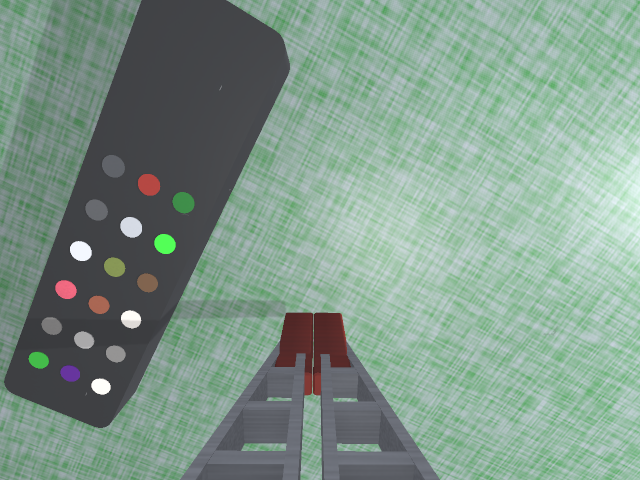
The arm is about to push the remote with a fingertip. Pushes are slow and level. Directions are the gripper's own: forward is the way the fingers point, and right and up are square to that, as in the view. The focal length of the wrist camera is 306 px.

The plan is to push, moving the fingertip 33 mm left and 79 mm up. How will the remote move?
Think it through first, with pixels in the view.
The push goes from (313, 320) to (213, 96).
In the view, it goes mostly up.
The center of mass is at (141, 232). Projected to the push's height, it's at (137, 233).
The push's line passes right of the center of mass.
Pushing up, right of the center of mass, turns it counterclockwise.
Answer: It slides, and turns counterclockwise by about 15° (seen from above).
